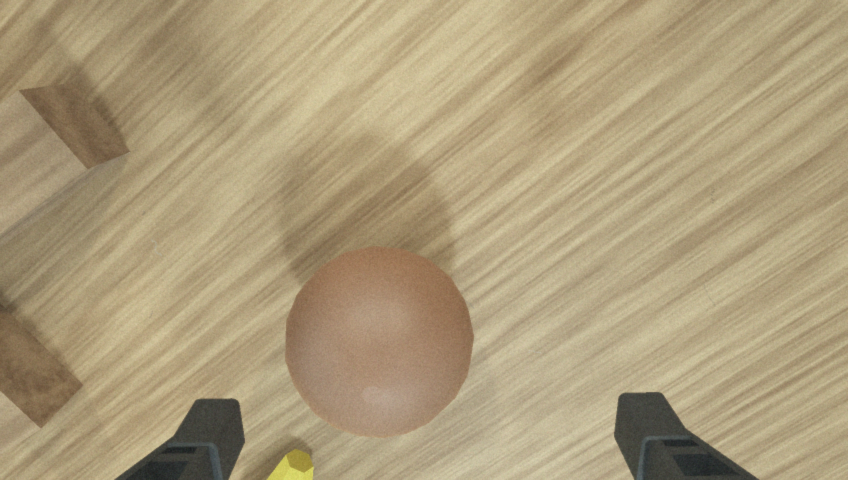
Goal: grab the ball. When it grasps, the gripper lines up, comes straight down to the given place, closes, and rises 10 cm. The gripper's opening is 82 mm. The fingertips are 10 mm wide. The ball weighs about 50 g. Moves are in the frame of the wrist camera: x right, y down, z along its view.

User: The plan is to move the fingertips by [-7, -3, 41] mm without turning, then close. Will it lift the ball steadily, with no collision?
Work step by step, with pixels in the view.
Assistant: Open fingertips: [265, 365] and [545, 361]
Their height above the table: 30 mm
Way in: clear.
The fingers overlap it by 25 mm from their tips.
Width at the pads: 53 mm
Once gripped, the pads press on it about 15° from head-on.
Weight: about 50 g
Center of mass: [380, 339], 6 mm horizontally from the middle of where it's gripped
The pads can hold that.
Answer: Yes.

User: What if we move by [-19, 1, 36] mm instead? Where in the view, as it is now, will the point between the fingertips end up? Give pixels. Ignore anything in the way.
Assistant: [361, 383]

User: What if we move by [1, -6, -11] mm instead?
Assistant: [431, 406]

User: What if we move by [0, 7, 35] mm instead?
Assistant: [427, 402]

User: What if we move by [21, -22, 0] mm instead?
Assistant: [524, 319]

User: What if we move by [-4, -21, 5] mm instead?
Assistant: [409, 320]

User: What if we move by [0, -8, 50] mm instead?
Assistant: [427, 341]
